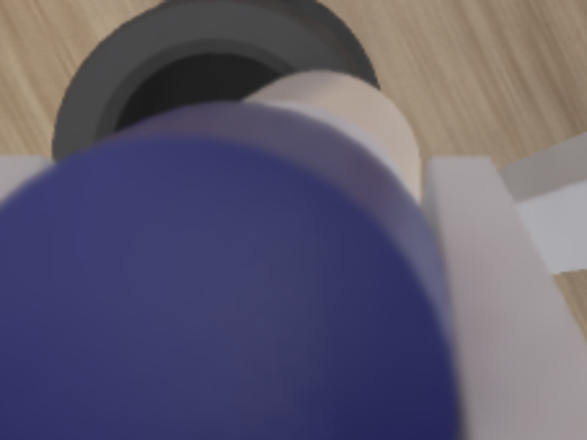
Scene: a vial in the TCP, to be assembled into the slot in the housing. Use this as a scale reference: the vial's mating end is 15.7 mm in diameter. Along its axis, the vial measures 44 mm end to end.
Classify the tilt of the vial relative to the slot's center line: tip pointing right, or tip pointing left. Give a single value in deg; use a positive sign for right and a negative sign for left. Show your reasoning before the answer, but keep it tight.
Tip at [321, 169]
30 mm back along its center line: [254, 284]
If it were straight, that would be at [312, 282]
The difference has a component of 59.0 px left
At about 20.64 px/mm, that's 59.0 / 20.64 = 2.9 mm
Its tail end leans asin(2.9 / 30) = 6° that way, so its tip points right
Answer: 6
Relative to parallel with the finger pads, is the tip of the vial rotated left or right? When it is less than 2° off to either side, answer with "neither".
right
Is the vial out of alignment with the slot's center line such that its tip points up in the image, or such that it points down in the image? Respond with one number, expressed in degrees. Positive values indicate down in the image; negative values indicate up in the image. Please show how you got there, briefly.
Tip at [321, 169]
30 mm back along its center line: [254, 284]
If it were straight, that would be at [312, 282]
The difference has a component of 1.8 px down in the image
At about 20.32 px/mm, that's 1.8 / 20.32 = 0.1 mm
Its tail end leans asin(0.1 / 30) = 0° that way
Answer: 0
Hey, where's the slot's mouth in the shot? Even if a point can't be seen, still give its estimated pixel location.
[215, 160]
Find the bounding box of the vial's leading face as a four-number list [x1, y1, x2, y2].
[234, 80, 410, 256]
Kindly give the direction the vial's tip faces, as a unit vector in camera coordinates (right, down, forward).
[0.07, -0.06, 1.00]
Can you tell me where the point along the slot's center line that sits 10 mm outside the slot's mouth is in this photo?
[197, 185]
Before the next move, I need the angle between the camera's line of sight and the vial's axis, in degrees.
12°
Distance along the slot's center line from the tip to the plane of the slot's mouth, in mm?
Can't tell exactly when looking along the axis: about 0 to 7 mm. A side view would settle it.
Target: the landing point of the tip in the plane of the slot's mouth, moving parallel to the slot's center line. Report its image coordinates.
[321, 167]
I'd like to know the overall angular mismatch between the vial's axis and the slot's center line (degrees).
5°
